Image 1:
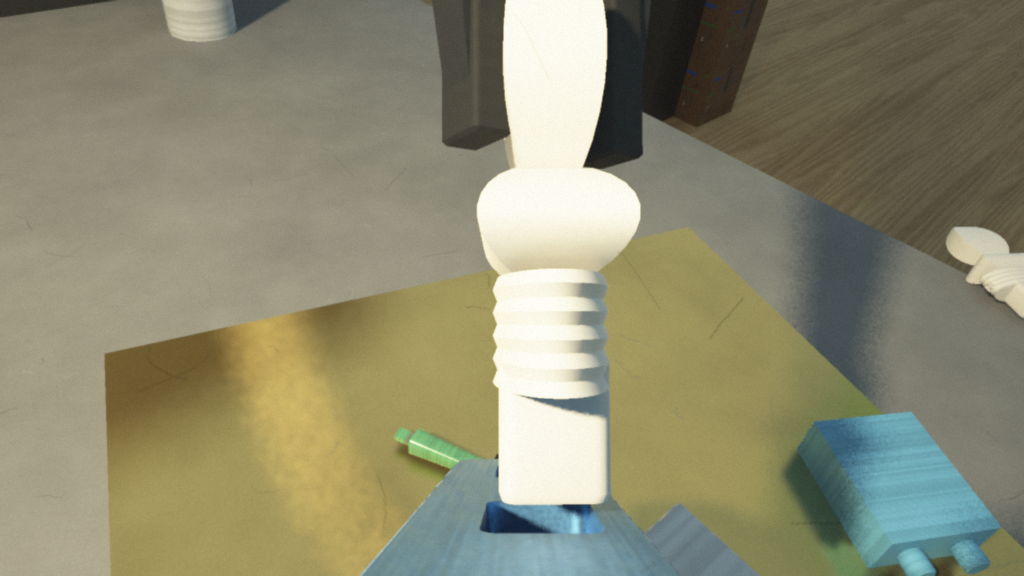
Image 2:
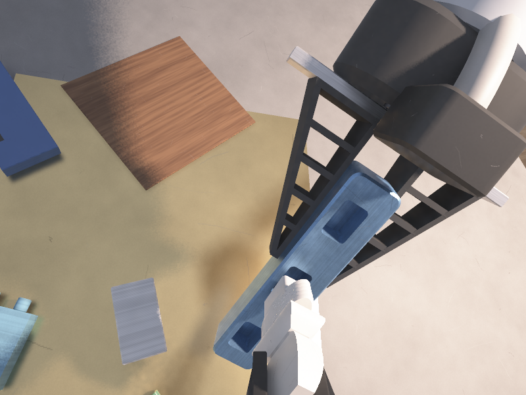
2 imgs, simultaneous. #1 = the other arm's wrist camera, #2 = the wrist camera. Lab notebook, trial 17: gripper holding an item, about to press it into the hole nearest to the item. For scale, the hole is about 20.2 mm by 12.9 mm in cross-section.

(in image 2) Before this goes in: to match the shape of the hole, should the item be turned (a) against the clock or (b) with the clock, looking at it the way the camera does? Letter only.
b
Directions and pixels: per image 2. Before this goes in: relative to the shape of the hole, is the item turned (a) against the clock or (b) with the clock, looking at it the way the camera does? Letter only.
a
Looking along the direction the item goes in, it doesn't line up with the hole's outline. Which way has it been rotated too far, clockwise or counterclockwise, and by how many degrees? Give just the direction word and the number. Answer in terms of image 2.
counterclockwise 2
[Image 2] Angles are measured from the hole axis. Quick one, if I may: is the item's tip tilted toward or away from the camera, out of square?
Away
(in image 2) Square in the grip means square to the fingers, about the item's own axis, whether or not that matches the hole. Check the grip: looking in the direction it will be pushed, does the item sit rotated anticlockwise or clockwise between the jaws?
It sits rotated clockwise between the jaws.
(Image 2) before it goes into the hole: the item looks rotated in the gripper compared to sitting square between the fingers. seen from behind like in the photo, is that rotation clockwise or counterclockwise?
clockwise
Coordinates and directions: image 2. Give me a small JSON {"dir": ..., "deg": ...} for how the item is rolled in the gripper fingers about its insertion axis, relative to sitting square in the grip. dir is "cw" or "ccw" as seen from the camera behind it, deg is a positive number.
{"dir": "cw", "deg": 31}
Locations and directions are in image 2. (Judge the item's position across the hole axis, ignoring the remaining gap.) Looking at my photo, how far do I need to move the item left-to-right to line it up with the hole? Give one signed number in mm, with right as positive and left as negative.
+4 mm
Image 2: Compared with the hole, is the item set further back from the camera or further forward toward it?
Further back
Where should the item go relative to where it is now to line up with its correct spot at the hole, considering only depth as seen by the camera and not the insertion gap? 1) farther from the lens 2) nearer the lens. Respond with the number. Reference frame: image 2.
2
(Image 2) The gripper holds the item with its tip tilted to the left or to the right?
The tip is tilted to the left.
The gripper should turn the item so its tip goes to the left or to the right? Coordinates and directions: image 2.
So the tip goes to the right.
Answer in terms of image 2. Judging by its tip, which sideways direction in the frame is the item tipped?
Left
